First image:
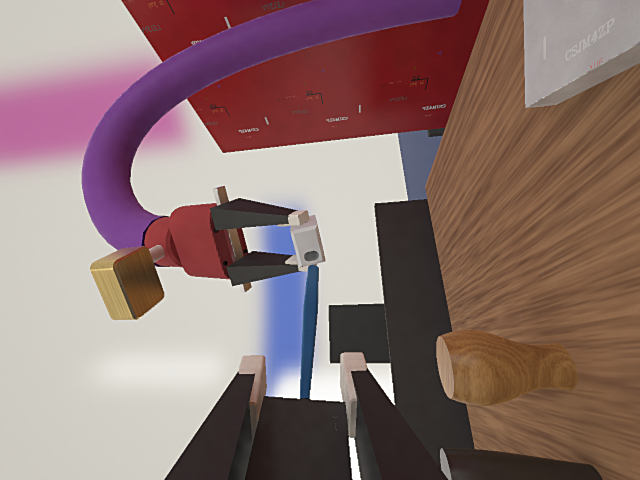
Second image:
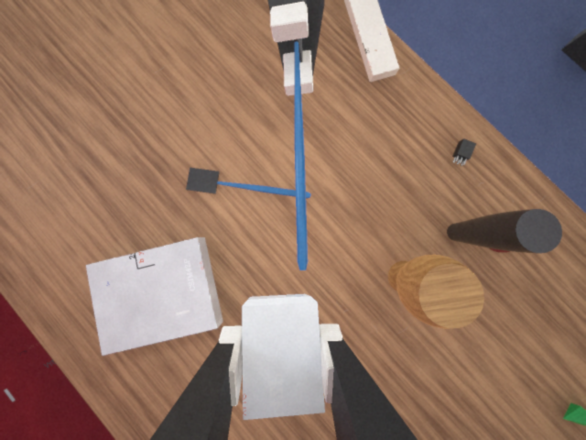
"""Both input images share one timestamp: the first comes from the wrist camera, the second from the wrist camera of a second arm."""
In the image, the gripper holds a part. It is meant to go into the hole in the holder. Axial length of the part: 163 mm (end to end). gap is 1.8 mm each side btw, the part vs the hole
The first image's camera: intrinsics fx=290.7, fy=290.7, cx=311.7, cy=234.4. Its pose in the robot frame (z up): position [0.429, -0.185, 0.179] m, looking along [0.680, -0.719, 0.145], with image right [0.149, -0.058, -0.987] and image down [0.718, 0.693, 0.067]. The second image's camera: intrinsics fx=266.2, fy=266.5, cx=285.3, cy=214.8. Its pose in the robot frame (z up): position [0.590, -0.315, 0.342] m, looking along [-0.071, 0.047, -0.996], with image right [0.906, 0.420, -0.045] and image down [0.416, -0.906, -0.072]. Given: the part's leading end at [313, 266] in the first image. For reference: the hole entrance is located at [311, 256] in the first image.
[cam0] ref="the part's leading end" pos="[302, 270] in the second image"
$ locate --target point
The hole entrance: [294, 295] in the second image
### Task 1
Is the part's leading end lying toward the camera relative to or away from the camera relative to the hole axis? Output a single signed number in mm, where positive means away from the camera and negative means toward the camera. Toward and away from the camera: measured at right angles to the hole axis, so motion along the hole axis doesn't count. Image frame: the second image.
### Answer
0.9
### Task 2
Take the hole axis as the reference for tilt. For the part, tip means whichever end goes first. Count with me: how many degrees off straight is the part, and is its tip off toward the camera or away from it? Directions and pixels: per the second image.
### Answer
4 degrees, away from the camera.
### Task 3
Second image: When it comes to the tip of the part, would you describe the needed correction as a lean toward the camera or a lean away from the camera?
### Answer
Toward
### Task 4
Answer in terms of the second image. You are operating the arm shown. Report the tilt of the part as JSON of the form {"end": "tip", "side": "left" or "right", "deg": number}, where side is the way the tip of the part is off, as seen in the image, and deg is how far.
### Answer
{"end": "tip", "side": "left", "deg": 2}
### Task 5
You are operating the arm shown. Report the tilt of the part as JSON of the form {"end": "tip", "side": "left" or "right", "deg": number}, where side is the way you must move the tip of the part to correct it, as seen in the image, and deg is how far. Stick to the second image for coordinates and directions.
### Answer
{"end": "tip", "side": "right", "deg": 2}
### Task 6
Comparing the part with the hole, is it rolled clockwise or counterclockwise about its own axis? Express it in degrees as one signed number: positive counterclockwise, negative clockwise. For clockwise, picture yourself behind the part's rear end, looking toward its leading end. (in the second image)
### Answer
-16
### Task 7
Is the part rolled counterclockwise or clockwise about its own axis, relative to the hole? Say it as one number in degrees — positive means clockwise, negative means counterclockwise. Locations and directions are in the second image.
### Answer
16
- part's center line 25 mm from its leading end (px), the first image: [312, 280]
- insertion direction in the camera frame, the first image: [-0.03, -0.26, 0.96]
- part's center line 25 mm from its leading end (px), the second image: [301, 218]
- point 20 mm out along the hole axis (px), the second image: [292, 252]
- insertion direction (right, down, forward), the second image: [0.05, 0.97, -0.23]
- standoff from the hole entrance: 11.4 mm
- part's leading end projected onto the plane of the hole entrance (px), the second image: [304, 295]
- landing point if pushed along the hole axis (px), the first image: [313, 261]
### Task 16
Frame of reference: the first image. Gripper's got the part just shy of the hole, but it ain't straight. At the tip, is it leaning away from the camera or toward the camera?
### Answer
Toward
